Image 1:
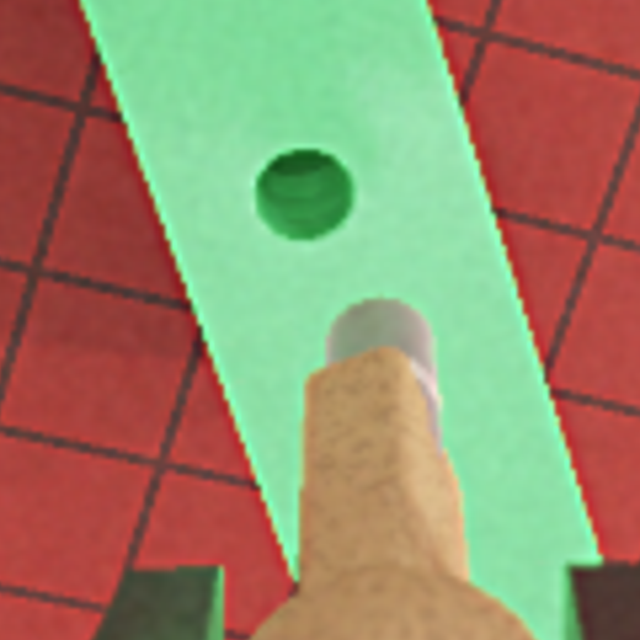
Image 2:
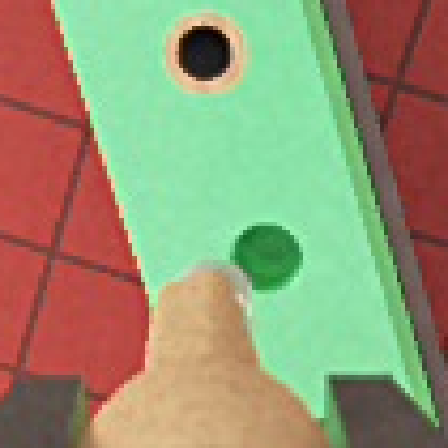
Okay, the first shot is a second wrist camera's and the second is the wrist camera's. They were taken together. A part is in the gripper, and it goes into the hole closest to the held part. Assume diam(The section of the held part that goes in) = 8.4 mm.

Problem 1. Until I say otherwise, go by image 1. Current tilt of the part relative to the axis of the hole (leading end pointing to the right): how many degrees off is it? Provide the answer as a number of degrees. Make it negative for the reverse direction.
4
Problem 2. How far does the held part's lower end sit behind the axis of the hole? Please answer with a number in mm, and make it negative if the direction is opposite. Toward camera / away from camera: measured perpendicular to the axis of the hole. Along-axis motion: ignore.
3.5
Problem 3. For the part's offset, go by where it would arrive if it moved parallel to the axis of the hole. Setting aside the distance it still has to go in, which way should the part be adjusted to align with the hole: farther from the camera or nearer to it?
Nearer
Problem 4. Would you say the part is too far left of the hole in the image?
No
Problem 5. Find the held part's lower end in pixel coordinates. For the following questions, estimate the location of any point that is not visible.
(379, 344)
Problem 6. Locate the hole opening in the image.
(303, 196)
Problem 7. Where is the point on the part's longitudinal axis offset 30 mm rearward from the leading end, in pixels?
(387, 572)
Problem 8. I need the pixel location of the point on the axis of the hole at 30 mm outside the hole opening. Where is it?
(326, 363)
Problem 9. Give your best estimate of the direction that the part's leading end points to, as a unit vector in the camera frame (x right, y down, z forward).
[-0.04, -0.28, 0.96]
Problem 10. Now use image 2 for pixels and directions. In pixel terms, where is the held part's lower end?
(212, 293)
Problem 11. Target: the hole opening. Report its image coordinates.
(266, 259)
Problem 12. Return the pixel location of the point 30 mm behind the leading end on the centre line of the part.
(208, 400)
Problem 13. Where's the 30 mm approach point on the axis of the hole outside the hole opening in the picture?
(250, 346)
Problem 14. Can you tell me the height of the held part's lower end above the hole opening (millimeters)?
22.0 mm
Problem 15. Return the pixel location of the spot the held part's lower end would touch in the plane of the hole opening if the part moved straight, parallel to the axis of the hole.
(228, 235)
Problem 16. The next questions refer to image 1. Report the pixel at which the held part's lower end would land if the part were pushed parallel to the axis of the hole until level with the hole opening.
(356, 224)
